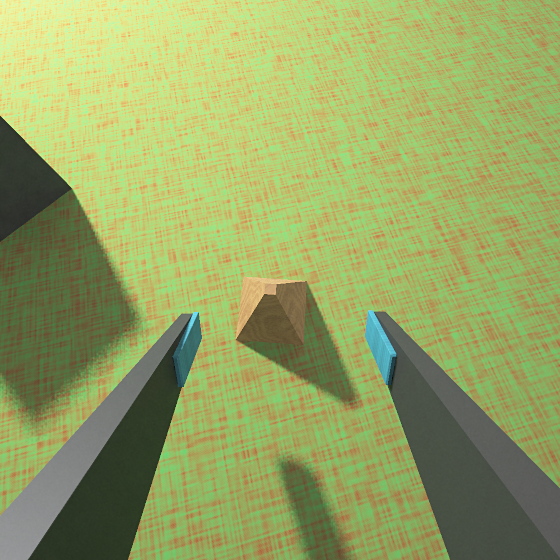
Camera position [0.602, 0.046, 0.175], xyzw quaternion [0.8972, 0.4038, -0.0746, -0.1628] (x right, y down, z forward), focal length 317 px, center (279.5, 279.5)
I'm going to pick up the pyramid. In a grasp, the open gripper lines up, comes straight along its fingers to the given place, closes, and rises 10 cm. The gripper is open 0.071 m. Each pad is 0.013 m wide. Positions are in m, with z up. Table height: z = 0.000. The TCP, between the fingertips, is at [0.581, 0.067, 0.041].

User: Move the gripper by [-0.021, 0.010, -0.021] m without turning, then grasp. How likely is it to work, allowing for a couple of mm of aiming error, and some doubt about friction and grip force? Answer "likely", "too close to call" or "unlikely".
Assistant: likely

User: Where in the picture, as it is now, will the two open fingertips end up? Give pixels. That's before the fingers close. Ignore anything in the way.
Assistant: [201, 291] and [338, 289]

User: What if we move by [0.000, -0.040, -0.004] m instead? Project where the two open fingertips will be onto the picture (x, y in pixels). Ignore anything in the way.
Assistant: [123, 391] and [296, 389]

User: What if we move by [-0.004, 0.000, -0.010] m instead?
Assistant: [201, 322] and [354, 321]

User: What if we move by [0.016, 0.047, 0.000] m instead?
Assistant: [306, 283] and [463, 281]

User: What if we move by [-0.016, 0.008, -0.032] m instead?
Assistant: [208, 306] and [339, 305]

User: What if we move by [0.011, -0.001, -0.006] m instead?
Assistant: [217, 347] and [379, 346]
